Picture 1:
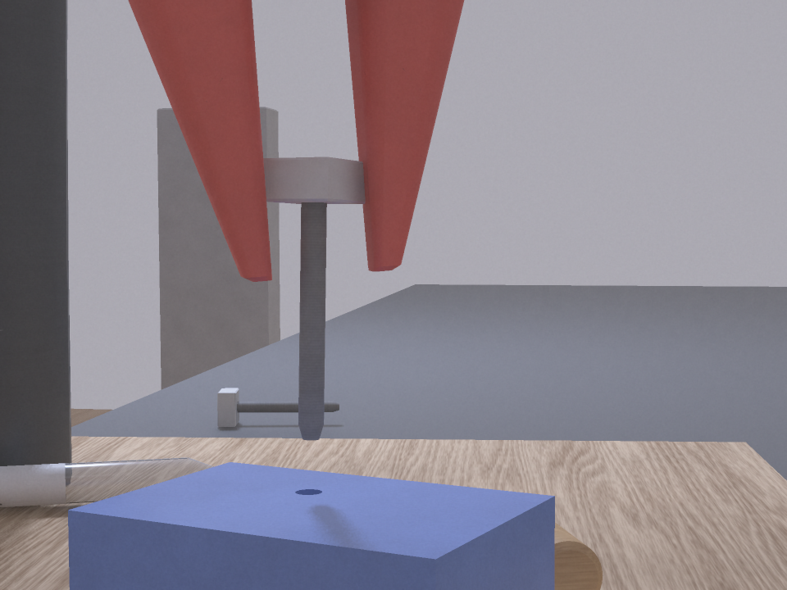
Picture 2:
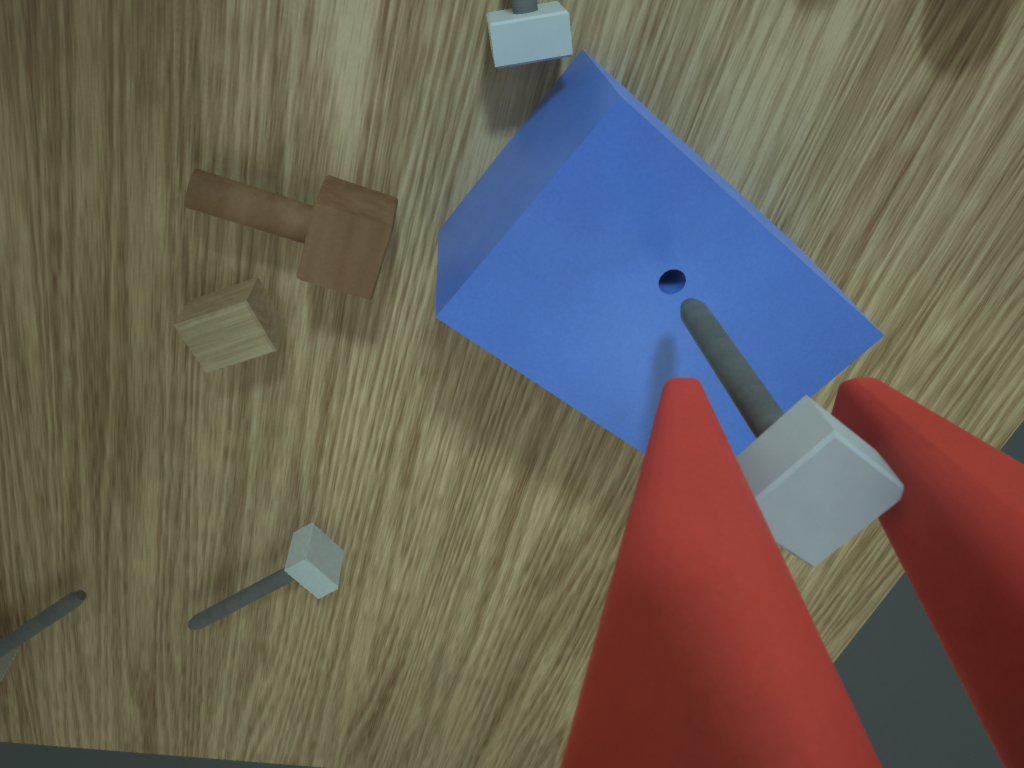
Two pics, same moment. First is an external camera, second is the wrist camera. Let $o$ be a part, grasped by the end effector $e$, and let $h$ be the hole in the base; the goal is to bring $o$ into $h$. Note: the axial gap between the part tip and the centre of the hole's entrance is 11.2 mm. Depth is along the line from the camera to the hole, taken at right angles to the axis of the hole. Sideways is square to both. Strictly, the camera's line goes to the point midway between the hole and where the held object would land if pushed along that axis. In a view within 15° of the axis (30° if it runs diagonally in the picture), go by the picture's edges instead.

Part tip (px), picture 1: (310, 439)
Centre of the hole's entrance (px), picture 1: (308, 492)
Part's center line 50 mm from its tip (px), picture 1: (314, 202)
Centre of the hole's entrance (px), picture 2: (672, 282)
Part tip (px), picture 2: (689, 306)
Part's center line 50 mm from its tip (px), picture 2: (795, 462)
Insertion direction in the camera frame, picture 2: [-0.07, -0.55, 0.83]
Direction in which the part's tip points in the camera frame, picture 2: [-0.09, -0.52, 0.85]
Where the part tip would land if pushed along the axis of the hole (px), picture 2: (675, 280)
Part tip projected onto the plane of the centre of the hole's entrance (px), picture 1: (311, 491)
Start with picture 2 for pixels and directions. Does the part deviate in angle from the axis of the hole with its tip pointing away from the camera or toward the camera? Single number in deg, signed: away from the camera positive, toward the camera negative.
1
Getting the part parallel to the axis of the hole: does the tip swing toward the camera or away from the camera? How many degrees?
Toward, 1 degree
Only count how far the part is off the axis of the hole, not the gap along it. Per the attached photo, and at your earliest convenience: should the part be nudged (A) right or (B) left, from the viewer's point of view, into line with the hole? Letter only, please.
B
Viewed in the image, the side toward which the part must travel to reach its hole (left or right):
Left
